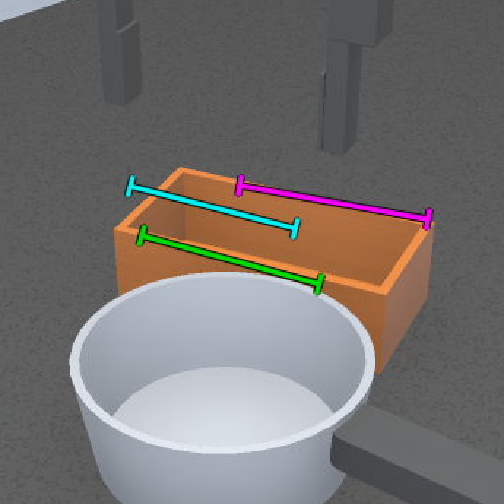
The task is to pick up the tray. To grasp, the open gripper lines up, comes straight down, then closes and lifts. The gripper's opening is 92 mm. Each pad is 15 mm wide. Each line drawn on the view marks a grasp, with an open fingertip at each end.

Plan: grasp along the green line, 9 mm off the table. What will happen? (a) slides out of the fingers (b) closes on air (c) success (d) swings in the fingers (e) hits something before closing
c
